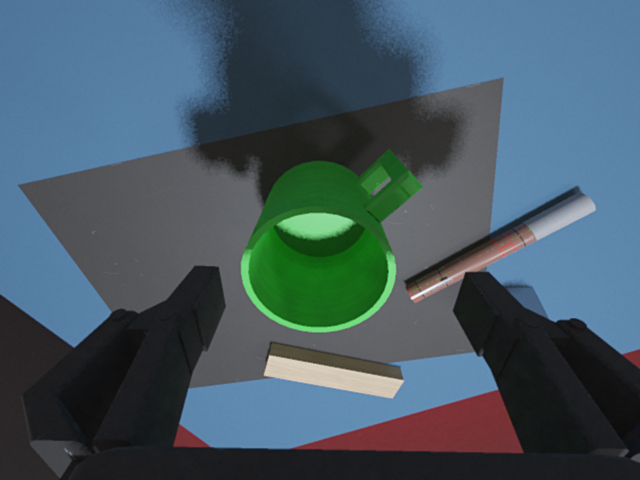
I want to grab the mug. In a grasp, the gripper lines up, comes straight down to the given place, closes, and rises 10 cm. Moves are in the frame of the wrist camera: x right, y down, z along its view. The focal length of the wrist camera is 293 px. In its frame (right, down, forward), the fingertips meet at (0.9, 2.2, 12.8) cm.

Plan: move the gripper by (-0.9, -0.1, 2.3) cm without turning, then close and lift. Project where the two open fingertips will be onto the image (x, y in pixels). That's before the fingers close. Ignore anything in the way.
(219, 277) and (419, 281)

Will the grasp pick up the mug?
No.

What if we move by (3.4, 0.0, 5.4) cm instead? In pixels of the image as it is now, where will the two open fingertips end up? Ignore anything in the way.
(306, 272) and (471, 276)

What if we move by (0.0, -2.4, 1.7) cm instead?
(234, 233) and (442, 238)
